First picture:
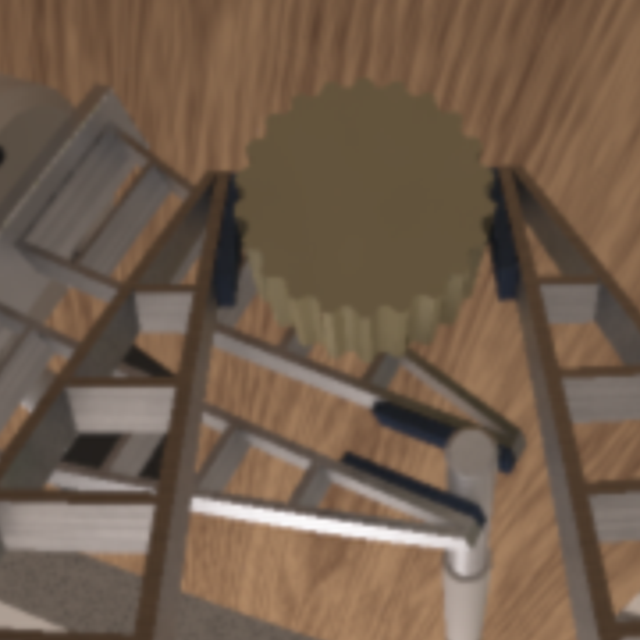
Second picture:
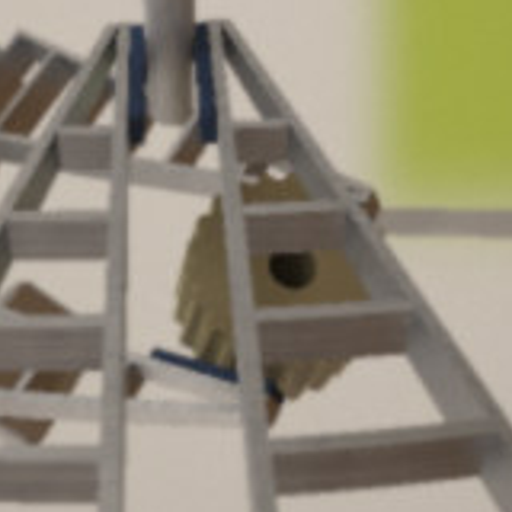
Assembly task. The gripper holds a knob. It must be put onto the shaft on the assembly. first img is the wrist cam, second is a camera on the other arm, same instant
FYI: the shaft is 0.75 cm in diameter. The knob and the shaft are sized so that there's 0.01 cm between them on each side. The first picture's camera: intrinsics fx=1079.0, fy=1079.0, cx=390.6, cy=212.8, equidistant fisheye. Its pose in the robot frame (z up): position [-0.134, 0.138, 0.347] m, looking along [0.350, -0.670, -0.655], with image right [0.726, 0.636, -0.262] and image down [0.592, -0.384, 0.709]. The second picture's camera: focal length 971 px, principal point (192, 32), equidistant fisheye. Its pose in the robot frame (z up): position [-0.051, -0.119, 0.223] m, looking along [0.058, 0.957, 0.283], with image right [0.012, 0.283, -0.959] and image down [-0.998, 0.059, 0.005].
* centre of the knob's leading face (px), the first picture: (365, 250)
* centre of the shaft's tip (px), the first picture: (472, 449)
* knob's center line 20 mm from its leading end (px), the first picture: (364, 196)
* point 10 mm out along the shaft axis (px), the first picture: (472, 425)
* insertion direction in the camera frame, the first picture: [0.06, 0.52, 0.86]
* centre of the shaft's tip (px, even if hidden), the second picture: (171, 111)
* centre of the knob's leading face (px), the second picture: (292, 266)
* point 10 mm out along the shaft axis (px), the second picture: (172, 147)
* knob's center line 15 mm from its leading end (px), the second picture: (275, 299)
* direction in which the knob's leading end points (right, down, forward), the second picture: [0.11, -0.58, -0.80]
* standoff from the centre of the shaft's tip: 6.9 mm
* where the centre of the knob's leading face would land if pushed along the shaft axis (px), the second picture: (296, 243)
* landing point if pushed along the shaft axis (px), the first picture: (369, 272)
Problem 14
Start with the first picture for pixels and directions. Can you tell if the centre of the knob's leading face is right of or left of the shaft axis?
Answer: left
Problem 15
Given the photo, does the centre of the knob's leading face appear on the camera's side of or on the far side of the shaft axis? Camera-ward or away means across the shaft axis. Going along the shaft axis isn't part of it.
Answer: far side
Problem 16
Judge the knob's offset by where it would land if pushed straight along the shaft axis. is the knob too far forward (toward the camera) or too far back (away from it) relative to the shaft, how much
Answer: too far back, 29.3 mm
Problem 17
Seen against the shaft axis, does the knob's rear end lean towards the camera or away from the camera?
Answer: towards
